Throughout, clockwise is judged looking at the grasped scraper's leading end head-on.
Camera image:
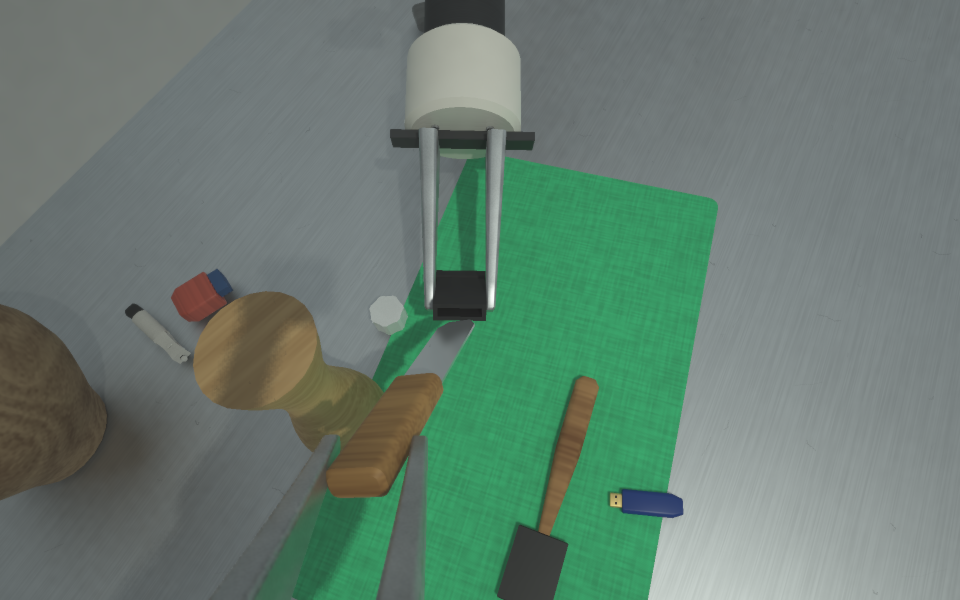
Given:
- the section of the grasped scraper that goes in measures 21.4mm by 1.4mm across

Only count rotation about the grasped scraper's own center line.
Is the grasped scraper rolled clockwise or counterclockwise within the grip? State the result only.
Clockwise
